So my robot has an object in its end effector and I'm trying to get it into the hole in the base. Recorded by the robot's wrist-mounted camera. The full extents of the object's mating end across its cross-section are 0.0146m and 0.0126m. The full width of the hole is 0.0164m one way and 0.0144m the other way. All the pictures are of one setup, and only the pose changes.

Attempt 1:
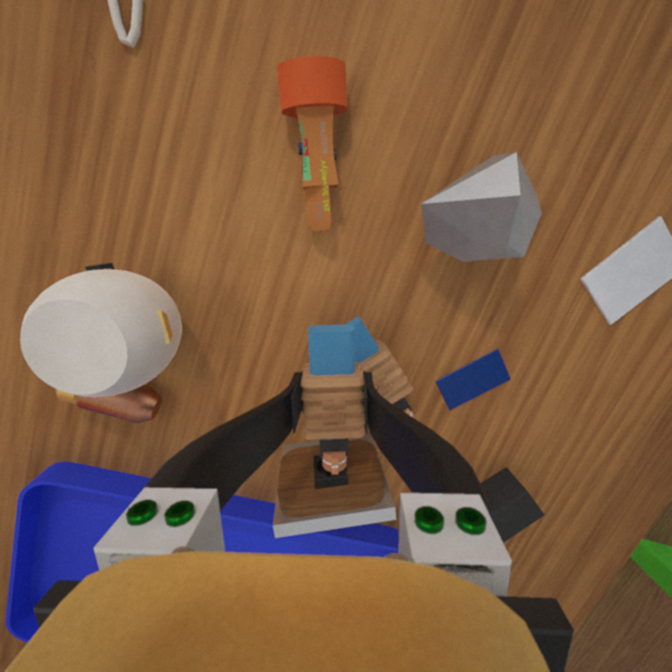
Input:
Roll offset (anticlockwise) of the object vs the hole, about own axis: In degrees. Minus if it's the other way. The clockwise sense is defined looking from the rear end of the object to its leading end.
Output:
-2
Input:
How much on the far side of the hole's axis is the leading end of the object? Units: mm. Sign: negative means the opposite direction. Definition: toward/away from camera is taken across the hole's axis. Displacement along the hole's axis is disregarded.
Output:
-1.5
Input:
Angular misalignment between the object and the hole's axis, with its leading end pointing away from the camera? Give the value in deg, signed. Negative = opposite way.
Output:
0

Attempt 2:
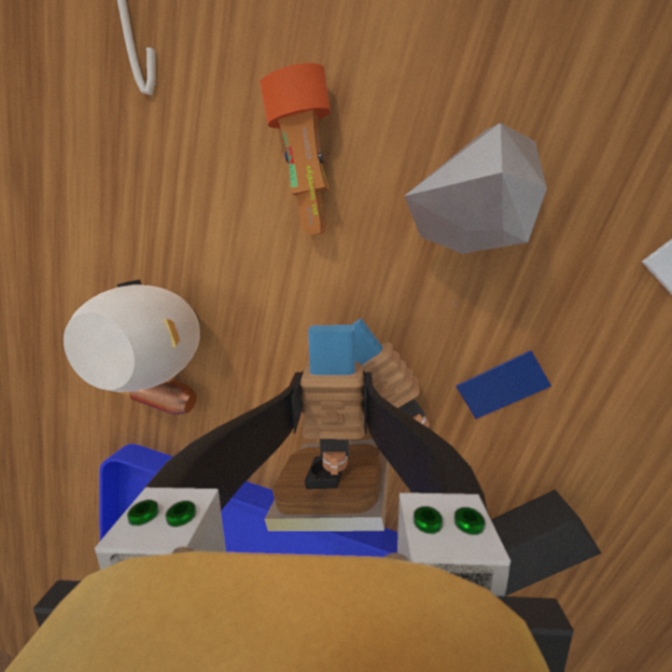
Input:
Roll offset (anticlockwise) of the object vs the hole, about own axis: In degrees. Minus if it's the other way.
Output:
8
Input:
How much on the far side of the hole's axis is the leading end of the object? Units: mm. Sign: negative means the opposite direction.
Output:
-2.7
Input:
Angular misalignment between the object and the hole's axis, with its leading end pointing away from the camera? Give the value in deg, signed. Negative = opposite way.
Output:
4

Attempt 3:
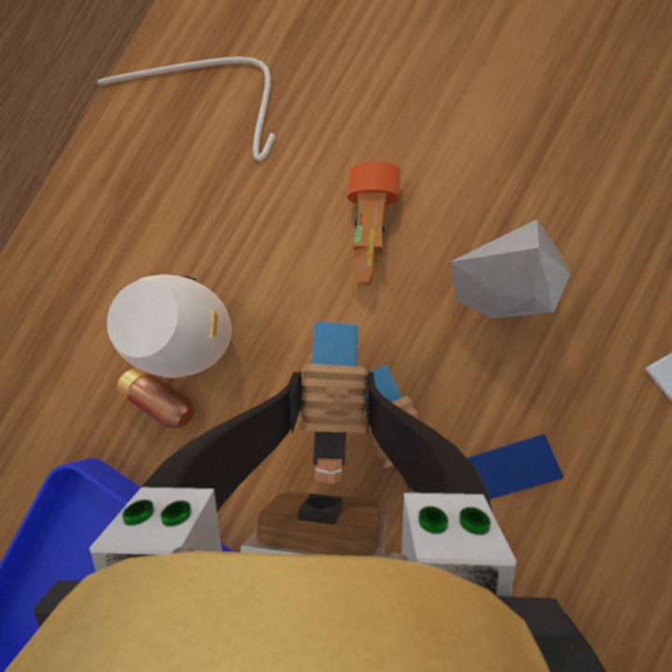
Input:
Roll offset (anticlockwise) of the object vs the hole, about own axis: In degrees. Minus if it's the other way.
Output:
20
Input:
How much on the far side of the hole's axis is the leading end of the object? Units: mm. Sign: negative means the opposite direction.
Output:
-2.7
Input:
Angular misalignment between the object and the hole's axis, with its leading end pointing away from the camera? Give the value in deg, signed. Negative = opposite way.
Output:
0

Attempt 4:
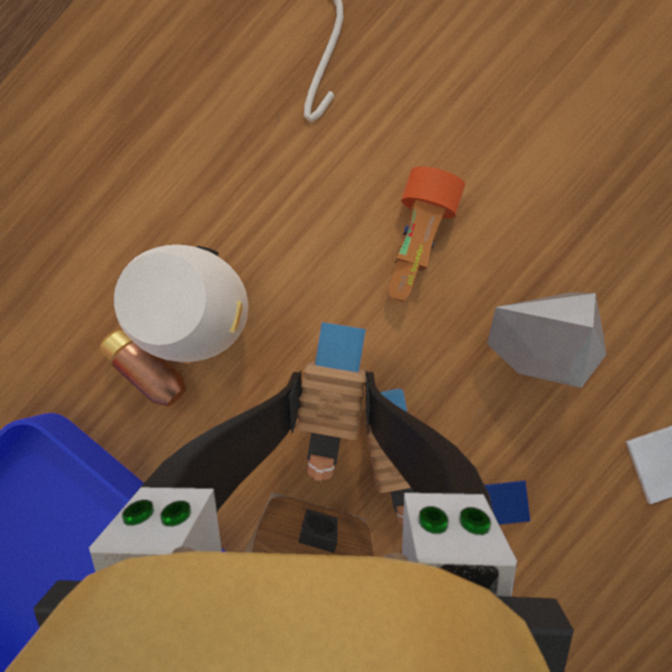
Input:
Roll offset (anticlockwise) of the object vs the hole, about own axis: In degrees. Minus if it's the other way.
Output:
-2
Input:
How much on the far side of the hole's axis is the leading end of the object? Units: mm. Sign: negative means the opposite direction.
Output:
4.7
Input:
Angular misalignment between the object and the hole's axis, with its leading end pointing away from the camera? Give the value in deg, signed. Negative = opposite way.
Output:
2

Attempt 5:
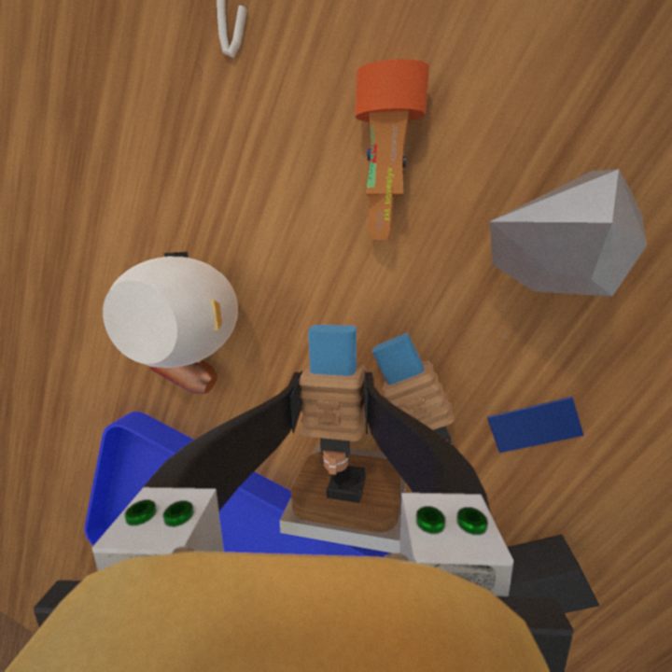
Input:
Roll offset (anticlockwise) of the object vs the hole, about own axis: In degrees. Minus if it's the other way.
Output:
1
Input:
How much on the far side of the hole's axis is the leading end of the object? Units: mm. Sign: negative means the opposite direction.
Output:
3.2
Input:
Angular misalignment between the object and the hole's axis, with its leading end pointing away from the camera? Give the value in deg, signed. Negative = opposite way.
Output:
0
